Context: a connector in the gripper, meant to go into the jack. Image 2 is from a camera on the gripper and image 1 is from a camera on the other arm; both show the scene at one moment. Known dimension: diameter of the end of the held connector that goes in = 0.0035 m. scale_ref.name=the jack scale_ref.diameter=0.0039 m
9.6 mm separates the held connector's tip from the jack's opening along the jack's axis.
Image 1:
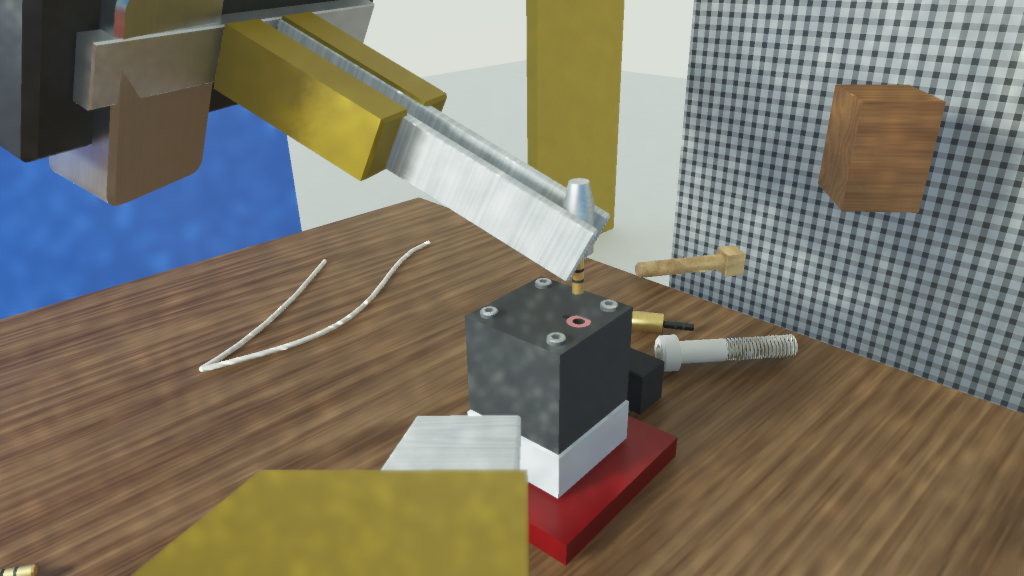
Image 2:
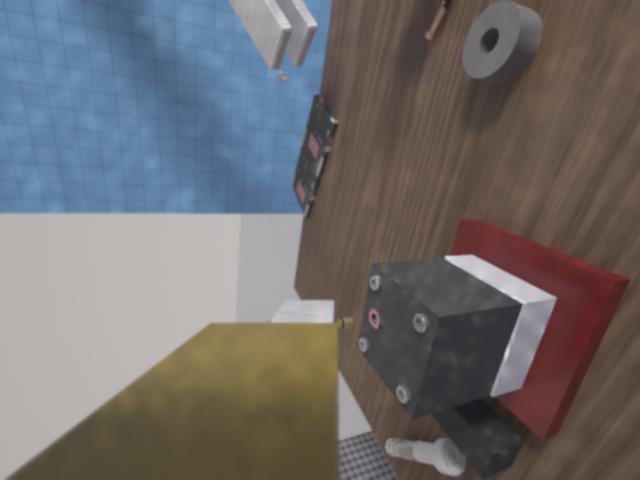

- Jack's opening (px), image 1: [578, 321]
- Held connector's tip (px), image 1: [577, 293]
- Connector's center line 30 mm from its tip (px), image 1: [578, 199]
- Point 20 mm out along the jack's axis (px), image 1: [580, 261]
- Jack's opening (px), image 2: [374, 318]
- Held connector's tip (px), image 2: [352, 322]
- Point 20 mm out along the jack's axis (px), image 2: [326, 325]
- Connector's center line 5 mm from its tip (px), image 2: [340, 323]
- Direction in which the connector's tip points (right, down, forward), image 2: [0.91, -0.01, 0.41]
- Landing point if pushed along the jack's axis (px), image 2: [374, 318]
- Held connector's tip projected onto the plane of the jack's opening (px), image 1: [576, 321]
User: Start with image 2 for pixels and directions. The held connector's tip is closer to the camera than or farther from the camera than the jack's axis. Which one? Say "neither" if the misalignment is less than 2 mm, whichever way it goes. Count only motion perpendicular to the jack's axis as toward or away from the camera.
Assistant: neither
